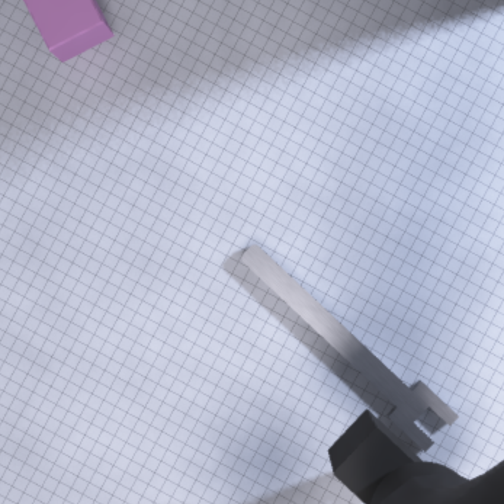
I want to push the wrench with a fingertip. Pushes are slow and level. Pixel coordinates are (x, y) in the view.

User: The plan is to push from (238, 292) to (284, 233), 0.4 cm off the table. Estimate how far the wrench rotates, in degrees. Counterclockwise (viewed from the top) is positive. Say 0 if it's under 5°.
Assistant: -18
